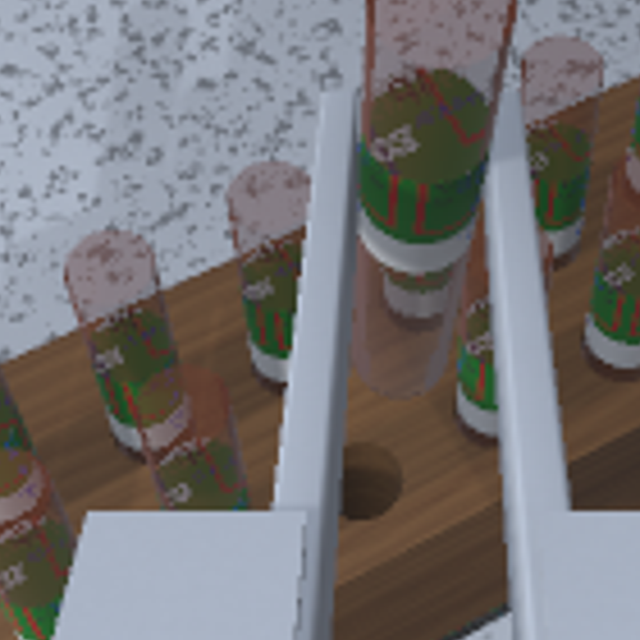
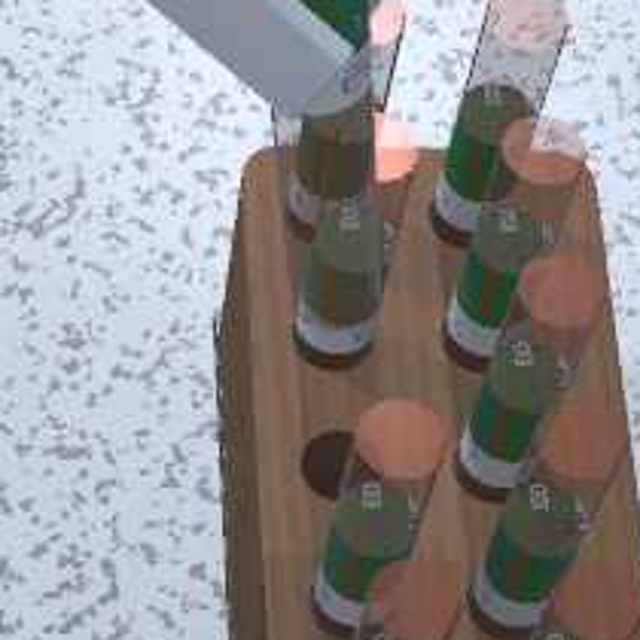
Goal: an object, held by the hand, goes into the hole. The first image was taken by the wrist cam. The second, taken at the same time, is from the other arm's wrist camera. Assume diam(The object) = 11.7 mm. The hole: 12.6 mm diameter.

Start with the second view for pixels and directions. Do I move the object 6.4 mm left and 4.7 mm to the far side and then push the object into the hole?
Not yet. That move goes the wrong way. Tilt the object's rear end 10.5 degrees right, pivoting on its tip. Move the object 6.4 mm right and 4.7 mm to the far side. Then push it straight in.
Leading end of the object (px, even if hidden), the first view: [399, 354]
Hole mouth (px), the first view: [360, 480]
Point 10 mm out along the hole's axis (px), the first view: [359, 449]
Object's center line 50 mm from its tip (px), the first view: [421, 170]
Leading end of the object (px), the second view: [335, 297]
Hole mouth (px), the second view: [341, 466]
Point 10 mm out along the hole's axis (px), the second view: [351, 429]
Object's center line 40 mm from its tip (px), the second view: [319, 71]
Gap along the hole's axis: 45.2 mm
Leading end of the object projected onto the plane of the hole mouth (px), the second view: [293, 482]
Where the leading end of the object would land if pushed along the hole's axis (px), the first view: [402, 512]
